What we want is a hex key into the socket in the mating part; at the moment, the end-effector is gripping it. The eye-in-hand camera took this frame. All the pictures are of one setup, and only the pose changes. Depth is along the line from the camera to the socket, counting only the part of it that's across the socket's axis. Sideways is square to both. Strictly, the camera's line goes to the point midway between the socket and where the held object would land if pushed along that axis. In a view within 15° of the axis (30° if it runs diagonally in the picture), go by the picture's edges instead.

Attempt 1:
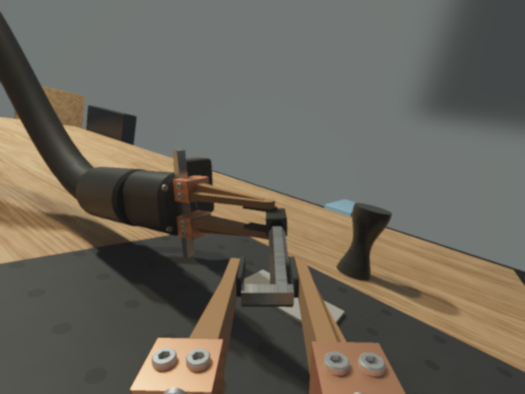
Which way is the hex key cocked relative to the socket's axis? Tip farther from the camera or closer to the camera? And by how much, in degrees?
15° closer

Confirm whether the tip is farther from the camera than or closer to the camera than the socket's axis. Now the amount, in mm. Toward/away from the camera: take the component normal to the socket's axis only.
0.1 mm closer

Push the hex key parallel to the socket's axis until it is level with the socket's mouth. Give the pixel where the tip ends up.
[276, 227]

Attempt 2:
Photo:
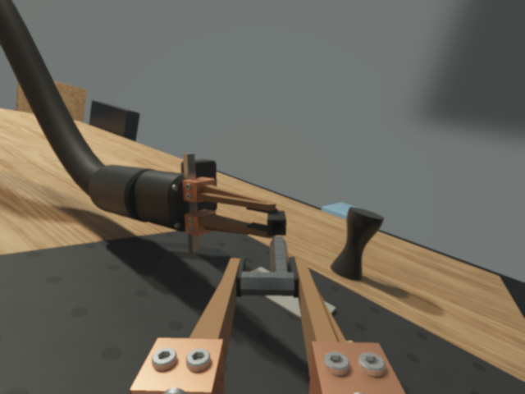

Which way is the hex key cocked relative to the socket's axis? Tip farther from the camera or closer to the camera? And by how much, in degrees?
0°

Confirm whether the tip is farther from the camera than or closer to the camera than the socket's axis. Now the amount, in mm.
0.0 mm

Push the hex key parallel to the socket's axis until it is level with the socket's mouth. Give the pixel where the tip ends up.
[276, 227]

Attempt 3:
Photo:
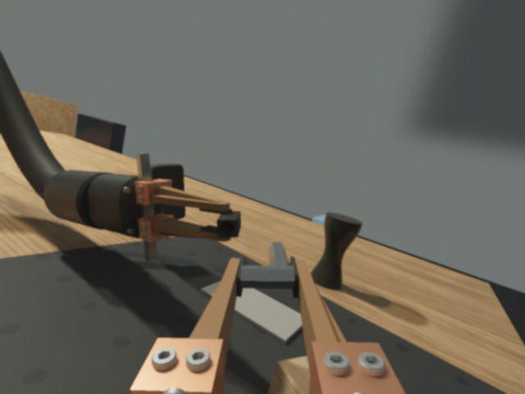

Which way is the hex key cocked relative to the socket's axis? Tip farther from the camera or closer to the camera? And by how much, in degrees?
5° farther

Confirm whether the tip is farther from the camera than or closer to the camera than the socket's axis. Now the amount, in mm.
5.7 mm farther

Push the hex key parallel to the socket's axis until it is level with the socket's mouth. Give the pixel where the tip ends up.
[275, 243]

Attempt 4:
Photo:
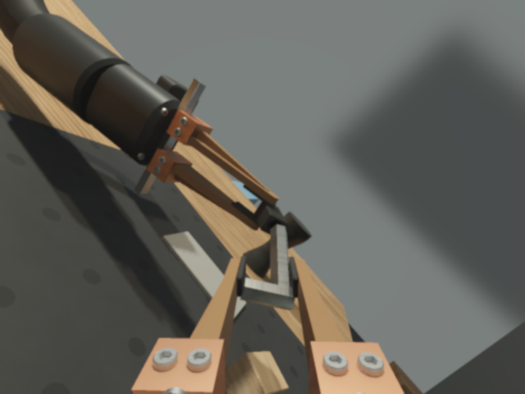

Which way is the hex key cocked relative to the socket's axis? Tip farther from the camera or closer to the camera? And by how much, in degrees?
2° closer

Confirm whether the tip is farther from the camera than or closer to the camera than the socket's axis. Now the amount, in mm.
0.7 mm closer

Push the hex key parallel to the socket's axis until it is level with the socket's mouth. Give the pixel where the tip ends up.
[275, 225]

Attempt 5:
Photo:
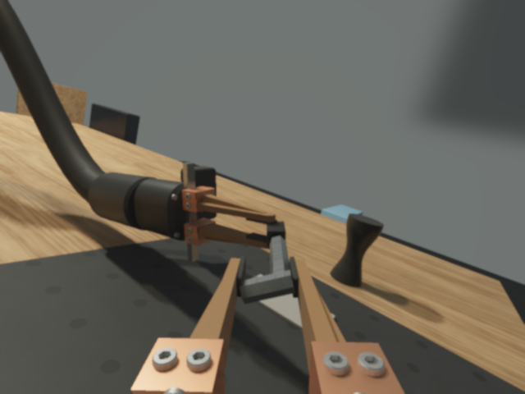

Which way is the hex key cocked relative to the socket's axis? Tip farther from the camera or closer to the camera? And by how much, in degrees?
0°

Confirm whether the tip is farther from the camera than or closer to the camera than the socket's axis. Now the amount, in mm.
7.4 mm closer

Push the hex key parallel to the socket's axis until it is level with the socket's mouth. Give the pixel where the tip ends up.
[276, 228]
